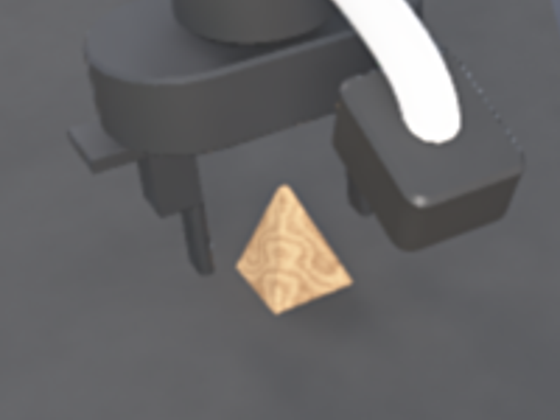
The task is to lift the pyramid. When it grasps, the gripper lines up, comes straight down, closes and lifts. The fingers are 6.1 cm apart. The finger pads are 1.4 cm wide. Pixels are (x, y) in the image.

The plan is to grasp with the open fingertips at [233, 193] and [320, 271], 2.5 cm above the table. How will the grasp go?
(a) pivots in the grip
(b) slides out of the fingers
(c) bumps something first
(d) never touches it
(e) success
e
